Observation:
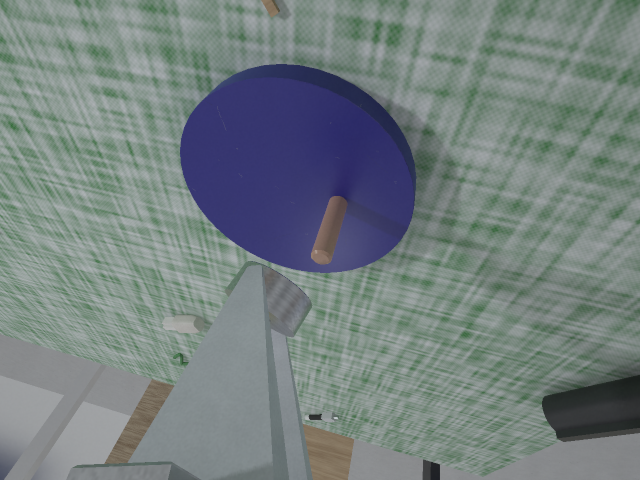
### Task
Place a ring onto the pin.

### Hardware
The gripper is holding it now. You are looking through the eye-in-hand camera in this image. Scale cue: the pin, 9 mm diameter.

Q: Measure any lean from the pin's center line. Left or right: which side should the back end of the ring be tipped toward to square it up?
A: Right

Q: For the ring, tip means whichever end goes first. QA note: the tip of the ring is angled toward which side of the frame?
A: Right

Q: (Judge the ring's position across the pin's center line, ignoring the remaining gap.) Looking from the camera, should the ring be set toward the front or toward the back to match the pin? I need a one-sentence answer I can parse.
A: It should be set toward the front.

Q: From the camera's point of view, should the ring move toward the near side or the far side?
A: Toward the near side.

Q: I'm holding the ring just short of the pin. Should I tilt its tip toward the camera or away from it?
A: Away from the camera.

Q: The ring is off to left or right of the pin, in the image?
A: Left
